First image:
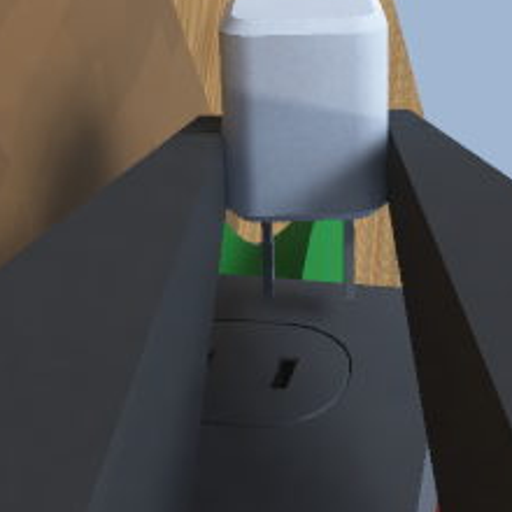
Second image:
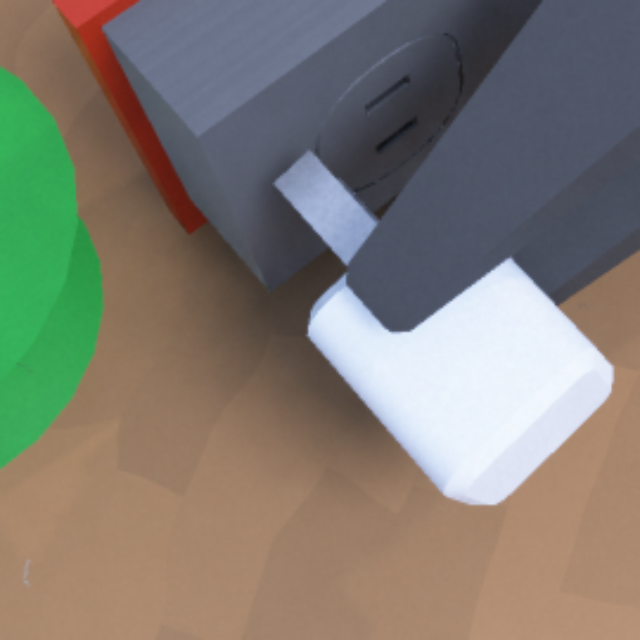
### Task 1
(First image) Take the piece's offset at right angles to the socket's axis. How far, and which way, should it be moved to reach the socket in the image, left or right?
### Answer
10.8 mm left
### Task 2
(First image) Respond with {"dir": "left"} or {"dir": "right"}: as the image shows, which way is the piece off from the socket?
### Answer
{"dir": "right"}
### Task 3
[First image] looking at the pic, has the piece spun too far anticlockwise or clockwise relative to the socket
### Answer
anticlockwise
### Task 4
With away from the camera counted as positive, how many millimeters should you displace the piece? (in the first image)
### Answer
-14.0 mm
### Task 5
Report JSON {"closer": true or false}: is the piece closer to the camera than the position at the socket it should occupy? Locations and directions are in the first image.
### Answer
{"closer": false}
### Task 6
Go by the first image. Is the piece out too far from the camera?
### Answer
Yes
